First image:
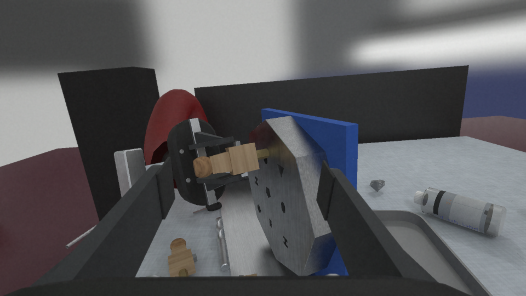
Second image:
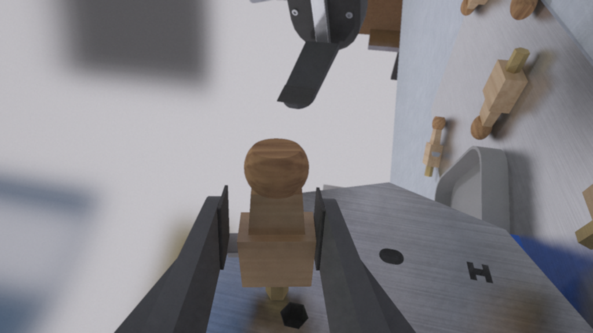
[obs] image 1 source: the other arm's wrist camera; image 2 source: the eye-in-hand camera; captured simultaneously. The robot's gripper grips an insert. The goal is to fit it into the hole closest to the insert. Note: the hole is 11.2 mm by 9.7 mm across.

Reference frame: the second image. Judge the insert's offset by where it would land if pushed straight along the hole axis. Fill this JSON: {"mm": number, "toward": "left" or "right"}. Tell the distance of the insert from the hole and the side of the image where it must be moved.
{"mm": 7.1, "toward": "right"}
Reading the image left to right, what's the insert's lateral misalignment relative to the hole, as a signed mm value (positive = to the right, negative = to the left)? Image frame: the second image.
-7.1 mm
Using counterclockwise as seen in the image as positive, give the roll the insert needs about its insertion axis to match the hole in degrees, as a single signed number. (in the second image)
-14
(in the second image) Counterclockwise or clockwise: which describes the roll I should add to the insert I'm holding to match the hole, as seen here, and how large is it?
Clockwise, 14°.
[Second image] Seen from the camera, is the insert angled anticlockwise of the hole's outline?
Yes
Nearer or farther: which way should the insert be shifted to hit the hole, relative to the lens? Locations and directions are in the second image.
Nearer
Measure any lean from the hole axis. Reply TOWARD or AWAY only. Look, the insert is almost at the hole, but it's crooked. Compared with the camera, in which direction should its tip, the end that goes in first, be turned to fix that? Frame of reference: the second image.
AWAY
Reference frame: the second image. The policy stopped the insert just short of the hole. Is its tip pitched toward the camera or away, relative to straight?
Its tip is pitched toward the camera.
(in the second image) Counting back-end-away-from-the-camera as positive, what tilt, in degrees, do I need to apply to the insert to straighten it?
-2 degrees
